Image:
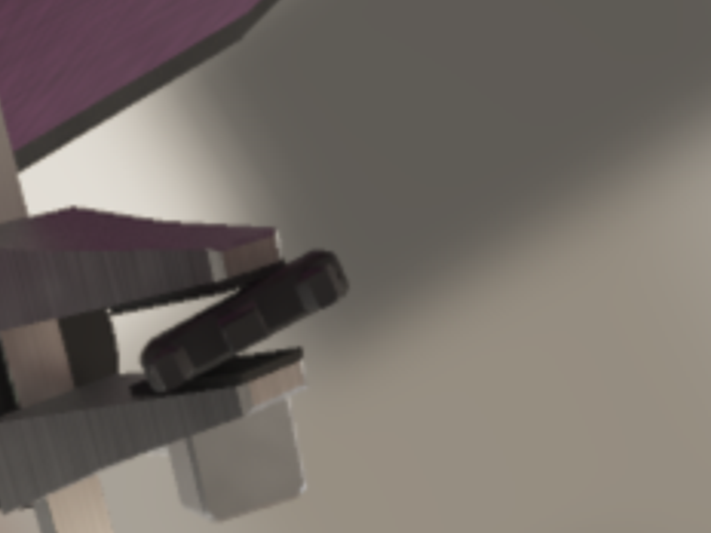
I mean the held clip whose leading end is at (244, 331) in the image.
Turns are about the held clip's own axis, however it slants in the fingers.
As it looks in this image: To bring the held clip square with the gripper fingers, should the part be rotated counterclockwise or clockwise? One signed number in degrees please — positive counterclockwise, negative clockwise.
-13.7
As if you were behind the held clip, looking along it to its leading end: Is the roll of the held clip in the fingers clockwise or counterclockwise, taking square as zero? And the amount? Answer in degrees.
Clockwise, 13.7°
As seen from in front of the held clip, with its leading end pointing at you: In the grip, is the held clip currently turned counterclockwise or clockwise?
Counterclockwise
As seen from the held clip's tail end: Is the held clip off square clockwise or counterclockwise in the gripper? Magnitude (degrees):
Clockwise, 13.7°
